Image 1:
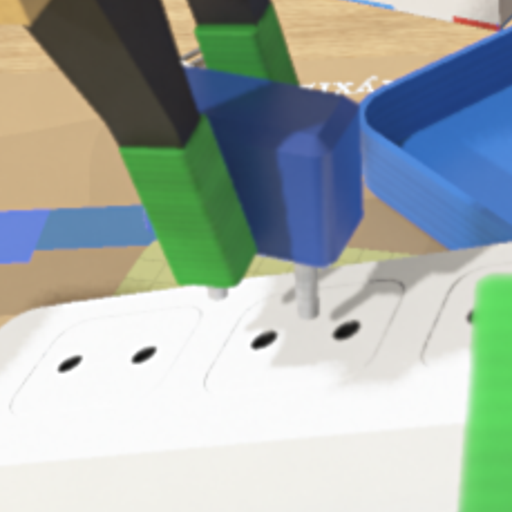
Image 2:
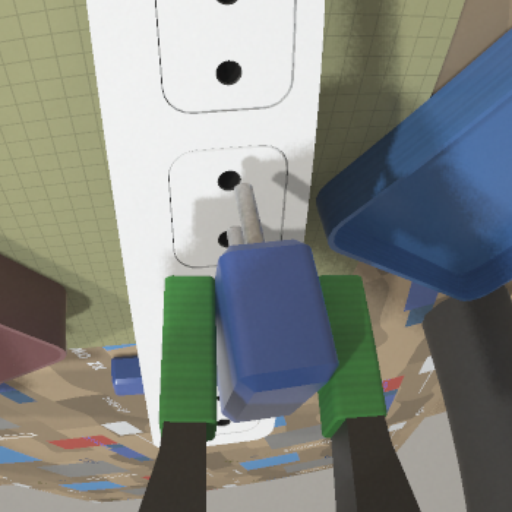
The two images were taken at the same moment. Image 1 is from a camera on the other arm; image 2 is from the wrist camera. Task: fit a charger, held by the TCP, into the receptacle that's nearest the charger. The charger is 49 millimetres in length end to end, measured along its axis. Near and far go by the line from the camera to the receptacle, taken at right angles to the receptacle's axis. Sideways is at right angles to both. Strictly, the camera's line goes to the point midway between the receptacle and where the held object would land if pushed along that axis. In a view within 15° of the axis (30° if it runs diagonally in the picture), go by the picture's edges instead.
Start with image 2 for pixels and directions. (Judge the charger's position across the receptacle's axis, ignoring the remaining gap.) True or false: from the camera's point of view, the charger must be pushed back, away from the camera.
True

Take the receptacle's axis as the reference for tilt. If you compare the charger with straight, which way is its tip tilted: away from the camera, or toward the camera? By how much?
Toward the camera, 21 degrees

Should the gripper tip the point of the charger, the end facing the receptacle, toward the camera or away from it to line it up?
Away from it

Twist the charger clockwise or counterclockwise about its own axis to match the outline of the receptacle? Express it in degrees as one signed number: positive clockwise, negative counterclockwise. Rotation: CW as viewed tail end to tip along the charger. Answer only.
-1

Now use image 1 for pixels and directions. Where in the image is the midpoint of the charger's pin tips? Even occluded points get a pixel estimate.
(263, 305)

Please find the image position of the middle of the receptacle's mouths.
(304, 335)

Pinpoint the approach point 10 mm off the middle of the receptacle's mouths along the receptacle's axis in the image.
(284, 296)

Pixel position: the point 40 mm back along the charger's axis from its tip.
(248, 138)

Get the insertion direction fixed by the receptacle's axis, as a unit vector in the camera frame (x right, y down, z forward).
[0.33, 0.81, 0.49]

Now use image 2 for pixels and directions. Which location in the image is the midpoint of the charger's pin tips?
(238, 209)

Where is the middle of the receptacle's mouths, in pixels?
(229, 211)

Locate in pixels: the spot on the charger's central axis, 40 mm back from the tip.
(268, 366)

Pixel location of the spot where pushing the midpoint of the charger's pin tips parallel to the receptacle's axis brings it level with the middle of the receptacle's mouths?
(232, 191)

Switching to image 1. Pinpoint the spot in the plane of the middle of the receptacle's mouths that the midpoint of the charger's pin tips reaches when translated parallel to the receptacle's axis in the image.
(279, 335)
